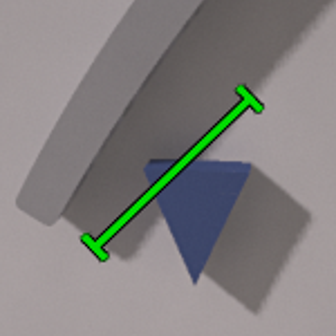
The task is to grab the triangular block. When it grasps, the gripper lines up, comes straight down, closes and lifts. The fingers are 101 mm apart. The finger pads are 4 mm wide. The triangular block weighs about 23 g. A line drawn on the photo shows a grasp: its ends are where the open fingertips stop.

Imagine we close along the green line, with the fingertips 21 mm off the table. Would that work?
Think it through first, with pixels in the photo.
Open fingertips: [94, 247] and [249, 98]
Way in: clear.
Between the pads: nothing. They close 3 mm short of it.
Answer: No.
